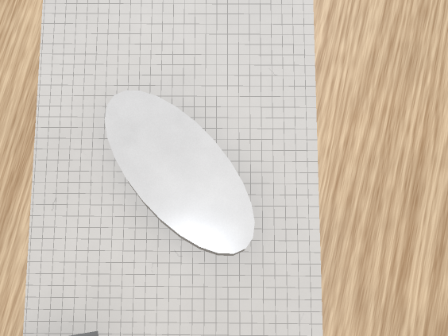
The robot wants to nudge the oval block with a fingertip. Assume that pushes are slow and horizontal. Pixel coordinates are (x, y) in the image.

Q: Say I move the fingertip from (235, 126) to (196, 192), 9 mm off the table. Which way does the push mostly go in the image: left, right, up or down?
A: down

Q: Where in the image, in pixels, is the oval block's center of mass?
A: (178, 172)

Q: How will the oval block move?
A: It slides, and turns clockwise by about 30° (seen from above).
